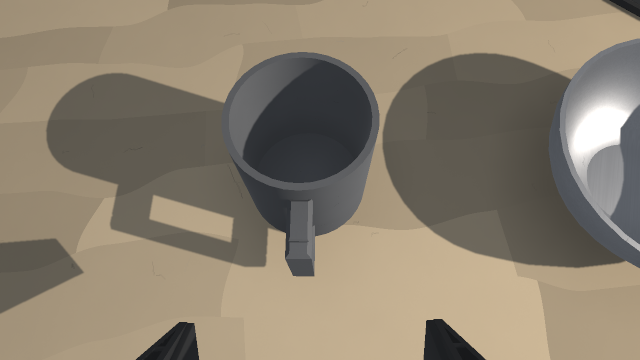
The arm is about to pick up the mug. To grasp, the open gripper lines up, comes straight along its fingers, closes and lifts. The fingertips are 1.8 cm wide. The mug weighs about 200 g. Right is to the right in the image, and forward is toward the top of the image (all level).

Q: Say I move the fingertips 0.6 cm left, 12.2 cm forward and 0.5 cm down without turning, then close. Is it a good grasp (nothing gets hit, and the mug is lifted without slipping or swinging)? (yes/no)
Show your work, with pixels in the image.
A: Open fingertips: [217, 46] and [381, 43]
Their height above the table: 10.9 cm
Way in: clear.
Between the pads: nothing. They close 2.4 cm short of it.
Answer: no

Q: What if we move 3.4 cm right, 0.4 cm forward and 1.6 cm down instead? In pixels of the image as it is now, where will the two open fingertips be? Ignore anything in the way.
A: [308, 333] and [510, 330]

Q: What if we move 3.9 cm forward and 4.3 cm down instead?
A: [234, 252] and [395, 249]

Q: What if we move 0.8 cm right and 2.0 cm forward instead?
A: [229, 281] and [443, 278]
